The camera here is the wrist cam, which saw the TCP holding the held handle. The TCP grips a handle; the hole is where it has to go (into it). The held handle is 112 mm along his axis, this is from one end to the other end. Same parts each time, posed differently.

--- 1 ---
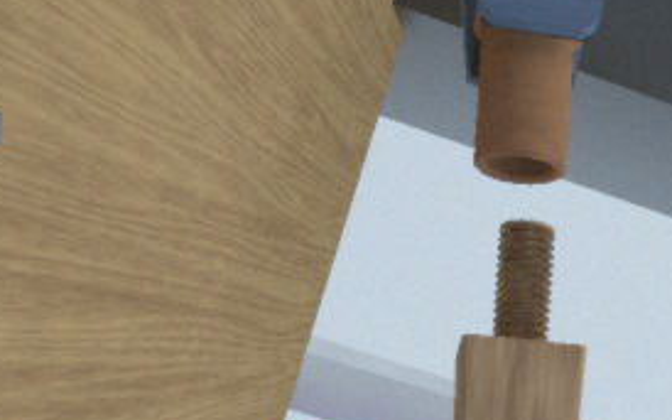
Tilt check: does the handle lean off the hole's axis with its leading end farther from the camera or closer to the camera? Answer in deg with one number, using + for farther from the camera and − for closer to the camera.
2

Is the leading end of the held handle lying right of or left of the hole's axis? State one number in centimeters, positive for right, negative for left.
0.20

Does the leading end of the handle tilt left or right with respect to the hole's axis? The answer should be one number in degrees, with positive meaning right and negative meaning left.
0

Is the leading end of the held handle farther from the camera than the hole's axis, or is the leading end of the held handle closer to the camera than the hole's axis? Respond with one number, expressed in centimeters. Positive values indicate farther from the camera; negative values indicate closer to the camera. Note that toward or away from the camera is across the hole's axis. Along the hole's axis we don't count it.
0.77

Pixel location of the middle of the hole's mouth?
[519, 169]

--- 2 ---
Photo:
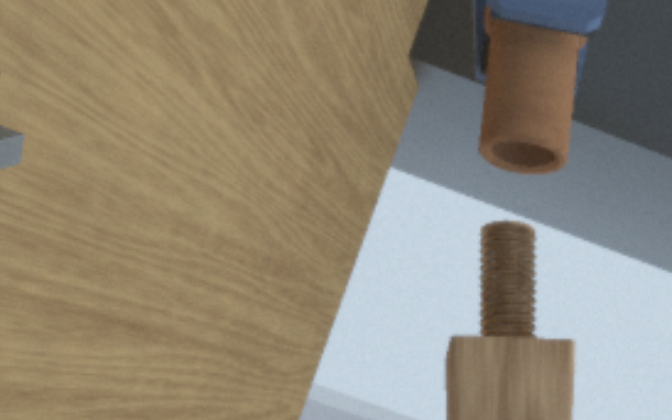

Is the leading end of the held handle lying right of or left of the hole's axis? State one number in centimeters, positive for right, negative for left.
-0.13

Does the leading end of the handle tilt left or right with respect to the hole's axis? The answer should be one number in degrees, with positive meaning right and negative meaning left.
-6

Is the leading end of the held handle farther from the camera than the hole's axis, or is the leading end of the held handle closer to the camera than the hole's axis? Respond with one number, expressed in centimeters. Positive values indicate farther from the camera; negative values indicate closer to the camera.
0.32

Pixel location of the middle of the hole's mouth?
[523, 157]

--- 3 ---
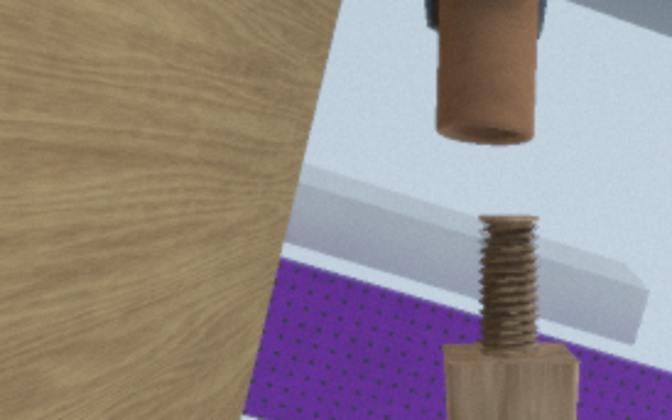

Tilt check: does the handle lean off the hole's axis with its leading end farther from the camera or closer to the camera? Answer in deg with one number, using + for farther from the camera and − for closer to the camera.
-10

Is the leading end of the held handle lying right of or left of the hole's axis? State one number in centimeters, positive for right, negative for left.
0.41

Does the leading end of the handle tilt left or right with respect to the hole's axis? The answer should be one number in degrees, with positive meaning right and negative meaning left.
-2

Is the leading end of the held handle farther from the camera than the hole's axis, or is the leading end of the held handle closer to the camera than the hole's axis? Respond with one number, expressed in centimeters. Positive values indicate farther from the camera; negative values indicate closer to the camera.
-0.14

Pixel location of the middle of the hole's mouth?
[485, 135]

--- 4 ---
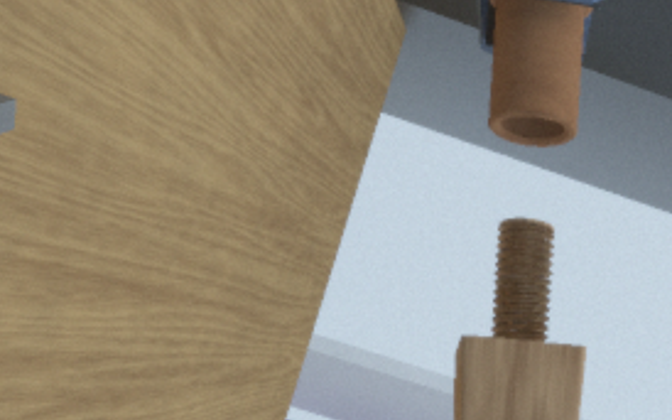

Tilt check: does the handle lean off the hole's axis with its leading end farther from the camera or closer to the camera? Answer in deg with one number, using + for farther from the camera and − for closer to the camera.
0

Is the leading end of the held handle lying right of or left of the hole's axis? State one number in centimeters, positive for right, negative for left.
0.00

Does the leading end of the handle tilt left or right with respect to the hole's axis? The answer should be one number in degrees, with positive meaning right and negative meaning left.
0

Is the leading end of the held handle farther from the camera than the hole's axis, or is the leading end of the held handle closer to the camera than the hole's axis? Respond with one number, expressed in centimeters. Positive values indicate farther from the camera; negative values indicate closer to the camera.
0.00

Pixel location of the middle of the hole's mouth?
[532, 131]

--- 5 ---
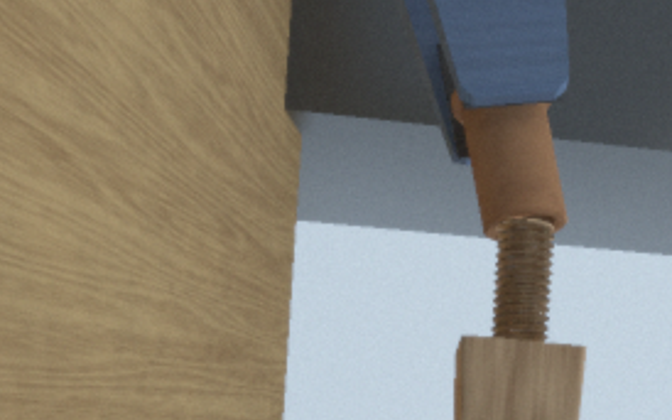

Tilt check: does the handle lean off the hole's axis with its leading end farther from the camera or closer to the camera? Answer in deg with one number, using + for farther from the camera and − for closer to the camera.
-2

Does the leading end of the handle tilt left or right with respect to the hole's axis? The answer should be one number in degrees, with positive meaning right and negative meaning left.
14

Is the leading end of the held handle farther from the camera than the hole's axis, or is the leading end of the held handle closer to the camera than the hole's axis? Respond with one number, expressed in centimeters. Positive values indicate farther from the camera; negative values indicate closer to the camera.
-1.01

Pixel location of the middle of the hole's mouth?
[526, 228]

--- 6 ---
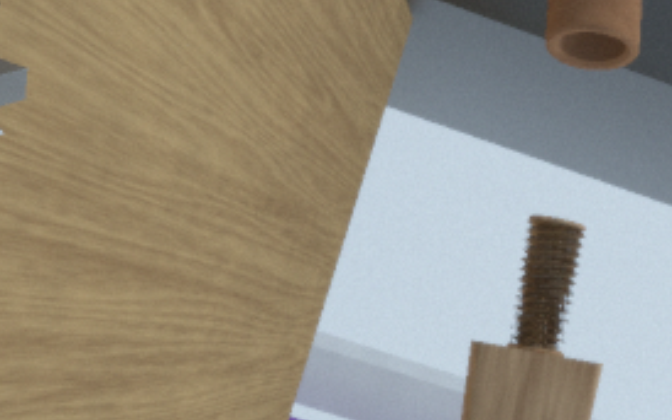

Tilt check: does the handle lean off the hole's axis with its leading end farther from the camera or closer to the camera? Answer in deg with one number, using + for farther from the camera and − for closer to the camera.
-10

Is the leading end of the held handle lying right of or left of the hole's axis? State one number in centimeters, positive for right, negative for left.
-0.40

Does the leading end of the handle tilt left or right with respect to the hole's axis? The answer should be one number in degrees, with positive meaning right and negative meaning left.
7

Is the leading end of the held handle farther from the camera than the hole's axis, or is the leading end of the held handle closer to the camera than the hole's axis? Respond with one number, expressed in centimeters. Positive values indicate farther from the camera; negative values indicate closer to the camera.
0.45

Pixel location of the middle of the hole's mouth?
[592, 50]

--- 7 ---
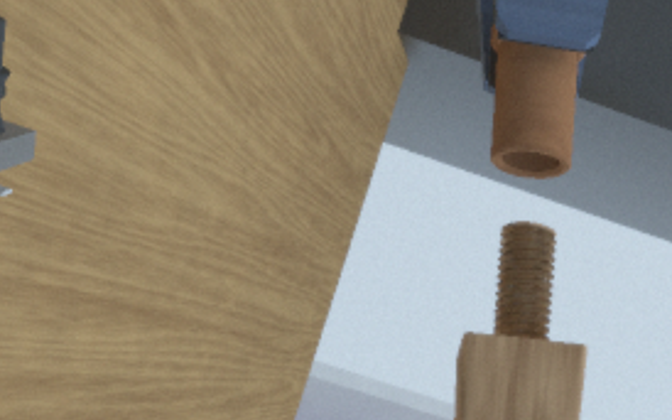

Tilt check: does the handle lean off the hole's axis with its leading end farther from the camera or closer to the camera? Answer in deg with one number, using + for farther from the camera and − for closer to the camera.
2

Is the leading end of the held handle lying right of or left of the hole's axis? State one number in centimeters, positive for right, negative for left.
0.05

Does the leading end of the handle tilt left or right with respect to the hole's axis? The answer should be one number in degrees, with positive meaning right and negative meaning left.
0

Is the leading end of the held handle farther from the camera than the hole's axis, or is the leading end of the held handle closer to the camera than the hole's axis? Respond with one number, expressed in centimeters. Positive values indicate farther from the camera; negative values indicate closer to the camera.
-1.51

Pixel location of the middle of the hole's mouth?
[530, 164]

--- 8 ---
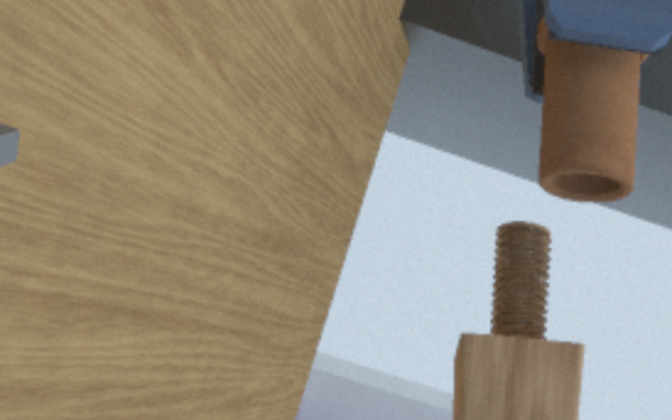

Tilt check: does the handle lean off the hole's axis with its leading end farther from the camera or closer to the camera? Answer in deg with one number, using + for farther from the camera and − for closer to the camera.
3

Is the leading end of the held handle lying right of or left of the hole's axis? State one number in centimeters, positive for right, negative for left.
-0.99

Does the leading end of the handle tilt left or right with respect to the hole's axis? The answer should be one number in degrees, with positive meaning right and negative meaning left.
0

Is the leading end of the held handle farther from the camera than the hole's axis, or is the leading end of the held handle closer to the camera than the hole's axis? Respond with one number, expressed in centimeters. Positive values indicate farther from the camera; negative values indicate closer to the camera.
1.69

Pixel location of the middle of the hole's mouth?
[586, 187]
